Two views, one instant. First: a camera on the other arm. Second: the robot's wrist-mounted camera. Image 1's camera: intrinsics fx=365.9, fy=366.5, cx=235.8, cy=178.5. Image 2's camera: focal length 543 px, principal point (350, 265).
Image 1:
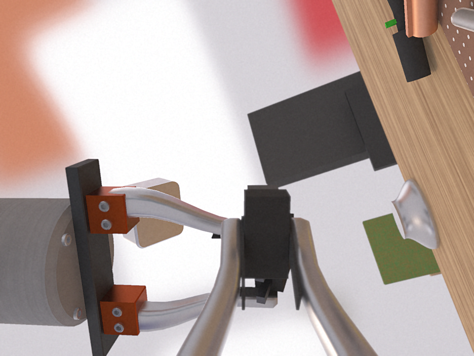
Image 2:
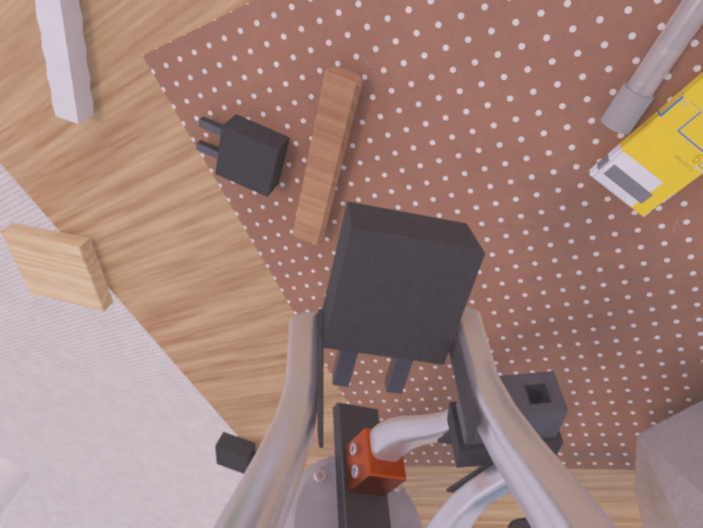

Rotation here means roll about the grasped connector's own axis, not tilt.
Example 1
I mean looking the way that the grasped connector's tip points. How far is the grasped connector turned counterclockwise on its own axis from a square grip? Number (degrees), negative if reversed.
2
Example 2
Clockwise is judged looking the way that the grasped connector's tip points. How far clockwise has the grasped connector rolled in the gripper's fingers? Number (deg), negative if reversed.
-2
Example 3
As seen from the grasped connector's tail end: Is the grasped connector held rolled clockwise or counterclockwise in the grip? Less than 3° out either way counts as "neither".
neither
